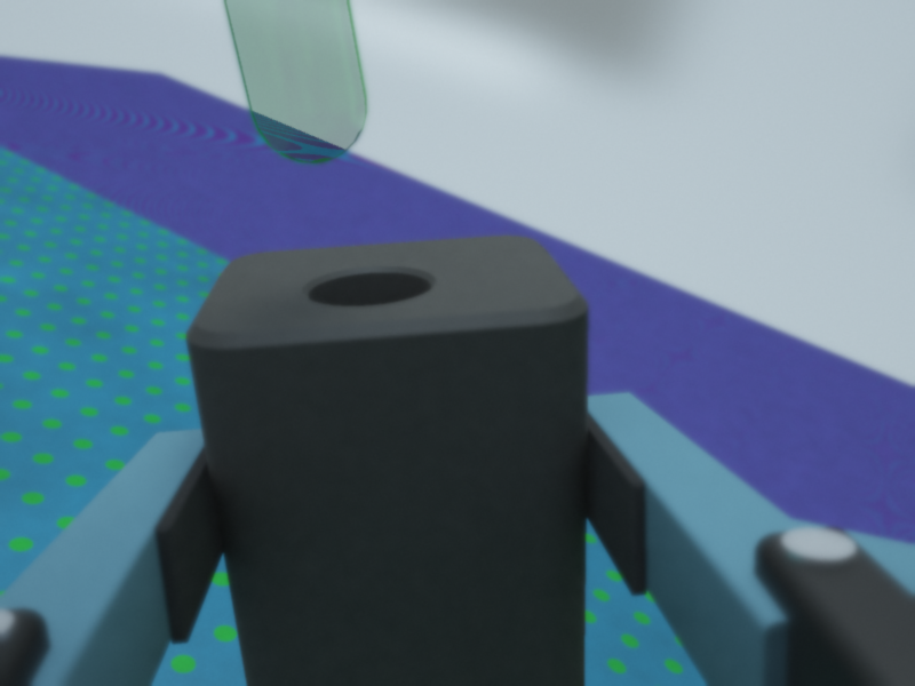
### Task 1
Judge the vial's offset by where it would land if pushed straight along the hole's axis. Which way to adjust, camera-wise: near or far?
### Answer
Near.

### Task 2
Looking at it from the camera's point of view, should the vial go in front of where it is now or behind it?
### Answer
front

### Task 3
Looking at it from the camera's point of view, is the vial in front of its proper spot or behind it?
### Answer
behind

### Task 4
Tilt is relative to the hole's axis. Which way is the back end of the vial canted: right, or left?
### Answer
It's canted left.

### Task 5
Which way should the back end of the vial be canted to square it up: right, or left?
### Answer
It should be canted right.

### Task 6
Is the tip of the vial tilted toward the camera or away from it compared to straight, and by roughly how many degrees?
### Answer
Away from the camera, 3°

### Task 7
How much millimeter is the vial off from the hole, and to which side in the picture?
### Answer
3.9 mm to the left
